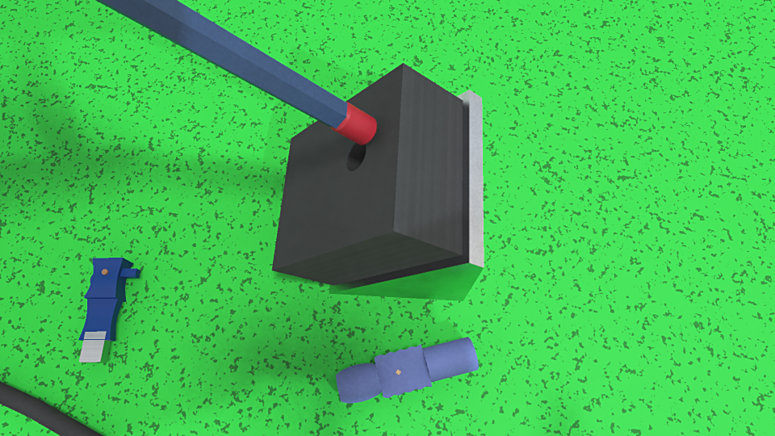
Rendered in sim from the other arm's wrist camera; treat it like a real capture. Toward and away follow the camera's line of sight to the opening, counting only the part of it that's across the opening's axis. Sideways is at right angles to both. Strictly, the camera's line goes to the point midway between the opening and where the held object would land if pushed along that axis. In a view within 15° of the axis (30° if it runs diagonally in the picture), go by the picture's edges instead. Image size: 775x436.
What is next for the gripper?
Tilt the held pencil's tail end 2.7° down in the image and 6.3° away from the camera, pivoting on its leading end. Move the held pencil 8 mm down in the image and 5 mm away from the camera. Then guide it straight in.
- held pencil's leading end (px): [368, 132]
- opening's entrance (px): [355, 155]
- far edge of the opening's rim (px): [348, 151]
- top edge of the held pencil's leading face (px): [373, 121]
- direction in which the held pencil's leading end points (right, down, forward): [0.67, 0.28, 0.69]
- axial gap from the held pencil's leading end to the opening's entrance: 3 mm
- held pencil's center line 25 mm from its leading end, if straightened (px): [295, 96]
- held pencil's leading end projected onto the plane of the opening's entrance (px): [375, 135]
